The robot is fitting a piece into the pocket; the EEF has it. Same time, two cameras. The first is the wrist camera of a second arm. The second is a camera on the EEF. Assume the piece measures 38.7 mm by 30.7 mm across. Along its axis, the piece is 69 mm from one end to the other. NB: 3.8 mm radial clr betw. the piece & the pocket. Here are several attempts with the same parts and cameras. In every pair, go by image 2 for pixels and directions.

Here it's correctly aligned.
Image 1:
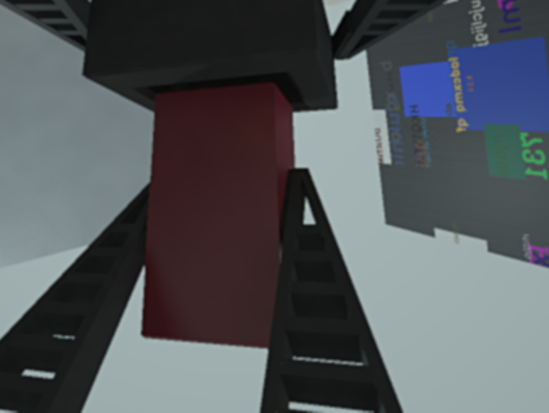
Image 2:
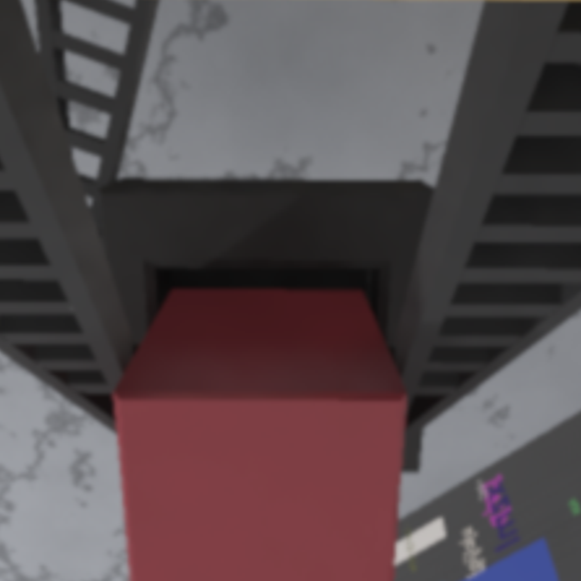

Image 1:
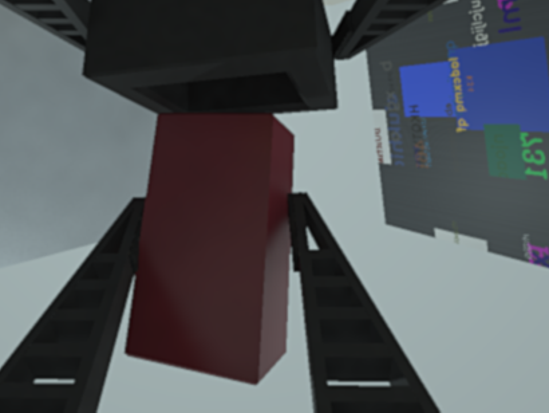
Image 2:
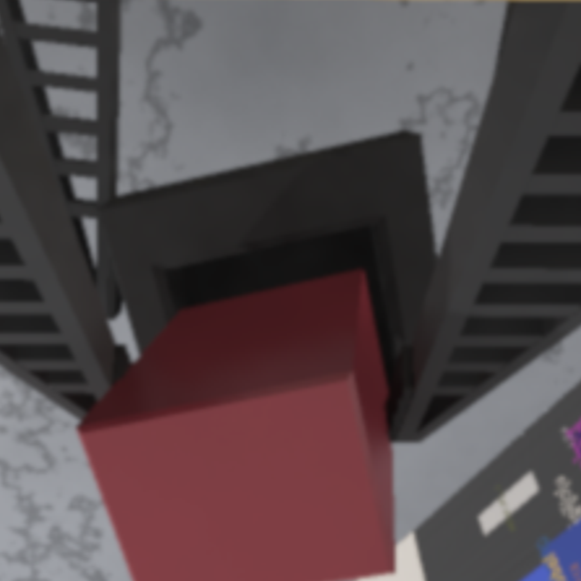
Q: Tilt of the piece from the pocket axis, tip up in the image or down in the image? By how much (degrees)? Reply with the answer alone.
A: up, 1°
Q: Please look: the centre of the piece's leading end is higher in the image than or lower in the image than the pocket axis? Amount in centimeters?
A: lower, 0.3 cm
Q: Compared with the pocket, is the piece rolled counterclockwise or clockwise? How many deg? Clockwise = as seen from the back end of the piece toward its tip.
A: counterclockwise, 2°
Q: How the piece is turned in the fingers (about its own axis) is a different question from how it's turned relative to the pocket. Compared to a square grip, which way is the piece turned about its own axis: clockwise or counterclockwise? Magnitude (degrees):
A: counterclockwise, 14°
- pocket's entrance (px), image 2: (287, 336)
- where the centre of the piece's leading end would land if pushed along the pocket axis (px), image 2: (288, 350)
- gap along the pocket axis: 0.8 cm

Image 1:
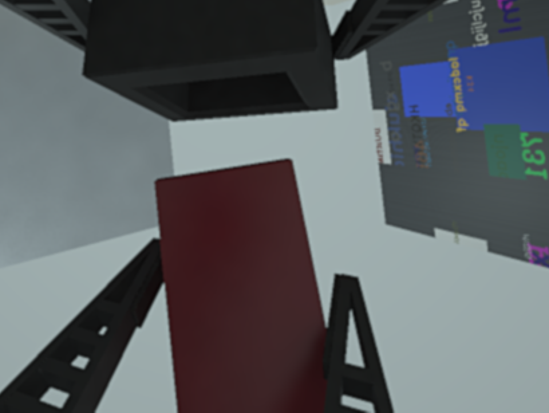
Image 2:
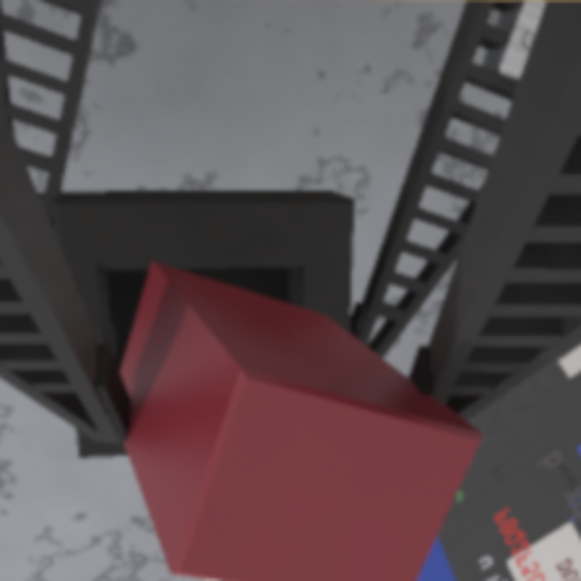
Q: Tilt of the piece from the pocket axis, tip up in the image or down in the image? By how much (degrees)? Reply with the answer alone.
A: up, 3°
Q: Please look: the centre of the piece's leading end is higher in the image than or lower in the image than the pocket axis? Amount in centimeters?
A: higher, 0.5 cm
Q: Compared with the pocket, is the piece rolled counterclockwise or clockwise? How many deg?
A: clockwise, 20°
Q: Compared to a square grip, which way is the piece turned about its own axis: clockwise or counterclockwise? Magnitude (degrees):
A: clockwise, 20°
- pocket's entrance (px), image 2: (210, 351)
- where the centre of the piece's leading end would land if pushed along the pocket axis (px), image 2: (210, 331)
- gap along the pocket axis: 2.5 cm

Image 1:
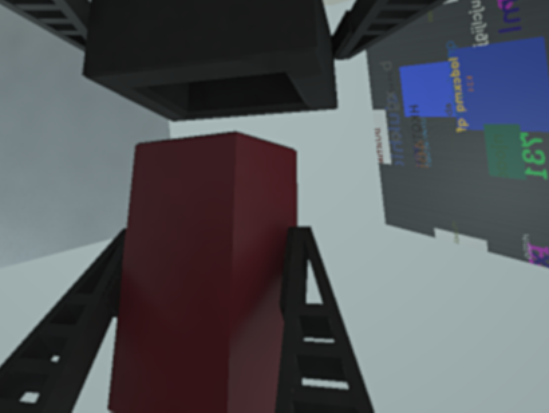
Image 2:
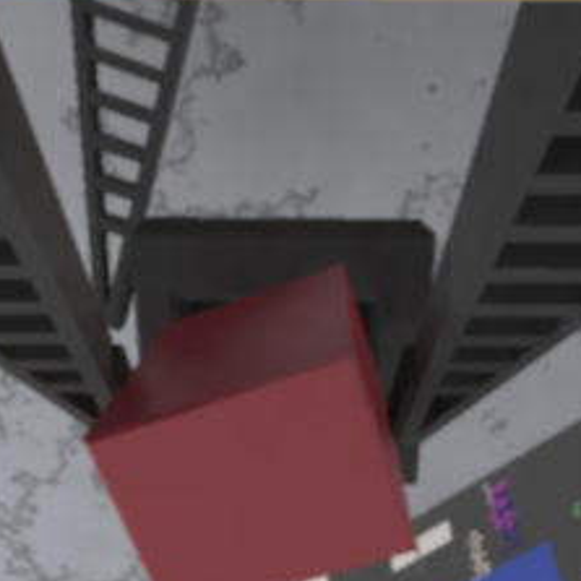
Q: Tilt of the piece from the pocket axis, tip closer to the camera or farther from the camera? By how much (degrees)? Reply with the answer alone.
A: 0°
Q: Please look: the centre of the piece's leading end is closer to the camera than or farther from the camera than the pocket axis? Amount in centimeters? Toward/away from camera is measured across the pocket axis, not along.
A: closer, 1.0 cm
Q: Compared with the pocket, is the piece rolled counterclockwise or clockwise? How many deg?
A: counterclockwise, 20°
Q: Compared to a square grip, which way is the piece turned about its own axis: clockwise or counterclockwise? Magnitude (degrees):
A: counterclockwise, 20°
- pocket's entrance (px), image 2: (280, 384)
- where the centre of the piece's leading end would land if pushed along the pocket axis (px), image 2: (278, 341)
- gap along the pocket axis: 1.7 cm

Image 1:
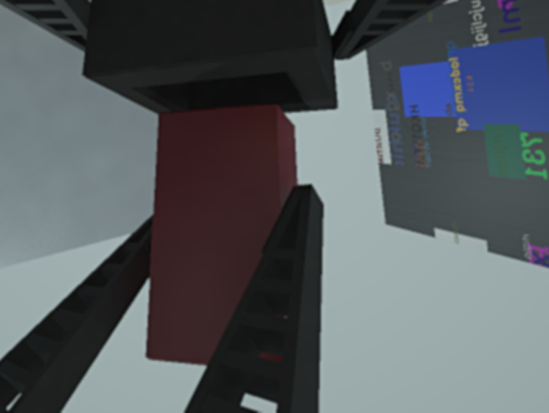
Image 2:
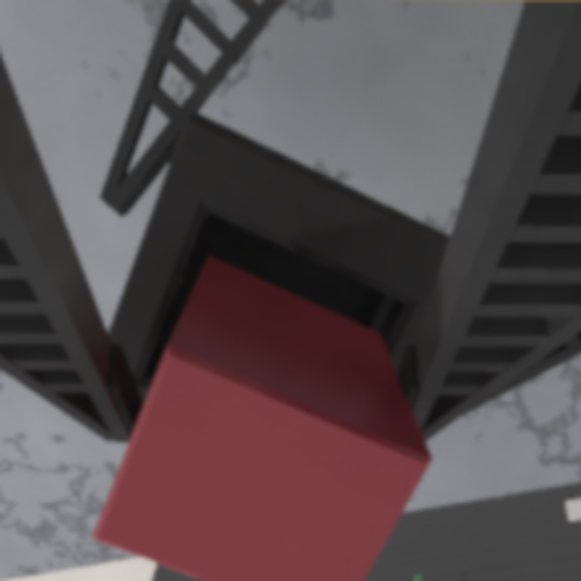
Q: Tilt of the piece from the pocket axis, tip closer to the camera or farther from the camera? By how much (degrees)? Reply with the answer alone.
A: 0°
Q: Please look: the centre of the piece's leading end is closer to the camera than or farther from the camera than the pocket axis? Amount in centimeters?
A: farther, 0.3 cm
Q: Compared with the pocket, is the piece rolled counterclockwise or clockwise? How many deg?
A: 0°
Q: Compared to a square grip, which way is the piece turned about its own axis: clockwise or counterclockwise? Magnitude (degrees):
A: clockwise, 24°
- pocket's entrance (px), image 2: (271, 342)
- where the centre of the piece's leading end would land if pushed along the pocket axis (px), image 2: (266, 353)
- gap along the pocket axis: 0.6 cm
